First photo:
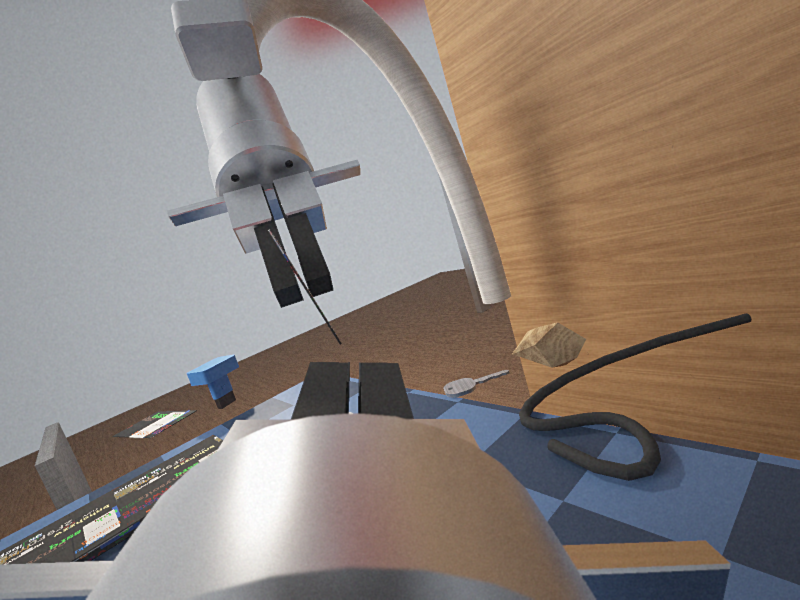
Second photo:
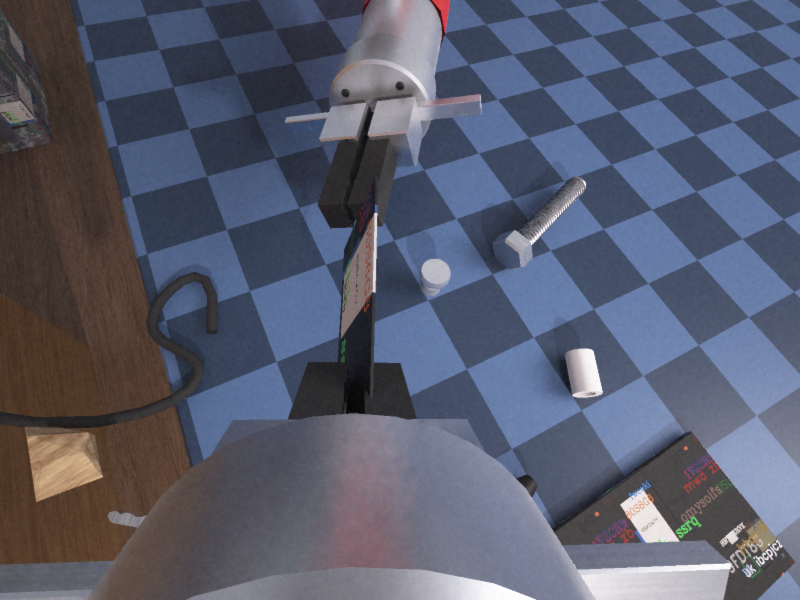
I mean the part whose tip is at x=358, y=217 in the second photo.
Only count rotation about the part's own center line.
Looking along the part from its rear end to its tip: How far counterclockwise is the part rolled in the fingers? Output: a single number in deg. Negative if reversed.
-13

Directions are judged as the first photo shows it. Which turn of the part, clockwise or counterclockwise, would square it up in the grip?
clockwise

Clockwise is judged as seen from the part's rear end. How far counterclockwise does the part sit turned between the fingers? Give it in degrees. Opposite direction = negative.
-13

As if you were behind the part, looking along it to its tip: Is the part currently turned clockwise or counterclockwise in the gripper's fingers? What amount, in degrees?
clockwise, 13°
